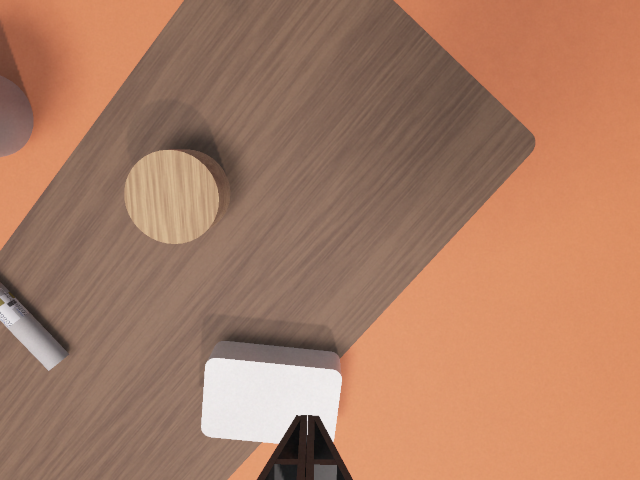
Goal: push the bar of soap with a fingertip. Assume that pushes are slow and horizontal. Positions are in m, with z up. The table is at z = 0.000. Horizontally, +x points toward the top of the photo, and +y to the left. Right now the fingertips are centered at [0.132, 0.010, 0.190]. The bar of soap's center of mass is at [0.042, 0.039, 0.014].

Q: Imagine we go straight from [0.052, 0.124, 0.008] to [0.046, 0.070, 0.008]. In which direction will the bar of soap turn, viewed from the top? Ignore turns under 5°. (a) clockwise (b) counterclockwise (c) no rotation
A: c
